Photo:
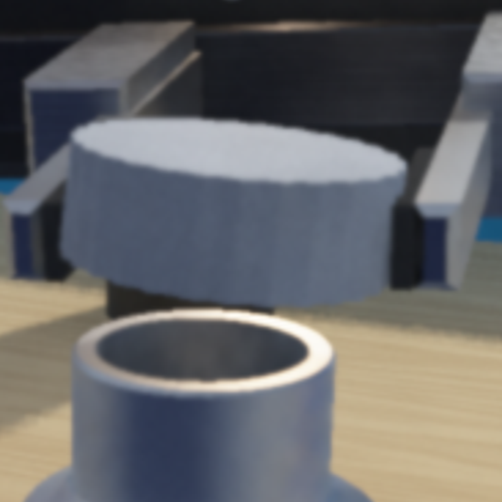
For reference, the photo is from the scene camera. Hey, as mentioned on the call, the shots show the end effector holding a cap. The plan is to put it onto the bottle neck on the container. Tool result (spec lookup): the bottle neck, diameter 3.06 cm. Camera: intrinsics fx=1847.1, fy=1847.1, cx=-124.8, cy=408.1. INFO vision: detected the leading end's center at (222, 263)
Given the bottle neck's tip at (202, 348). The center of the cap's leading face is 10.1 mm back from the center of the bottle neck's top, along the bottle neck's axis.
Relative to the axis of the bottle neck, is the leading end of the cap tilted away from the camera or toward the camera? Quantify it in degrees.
Toward, 3°
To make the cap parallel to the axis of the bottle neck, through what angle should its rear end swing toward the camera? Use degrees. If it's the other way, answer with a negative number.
3
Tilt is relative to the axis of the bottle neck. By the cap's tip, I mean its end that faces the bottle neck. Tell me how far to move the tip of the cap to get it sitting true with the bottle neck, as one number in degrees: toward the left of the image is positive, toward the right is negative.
-5°
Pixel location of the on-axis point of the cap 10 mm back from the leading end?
(232, 177)
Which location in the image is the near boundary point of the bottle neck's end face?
(200, 389)
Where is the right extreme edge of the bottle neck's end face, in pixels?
(330, 350)
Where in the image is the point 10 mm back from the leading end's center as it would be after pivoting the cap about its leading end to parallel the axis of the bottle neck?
(224, 178)
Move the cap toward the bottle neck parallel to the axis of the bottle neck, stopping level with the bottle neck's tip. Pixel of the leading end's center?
(220, 346)
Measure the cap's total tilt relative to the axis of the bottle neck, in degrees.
6°
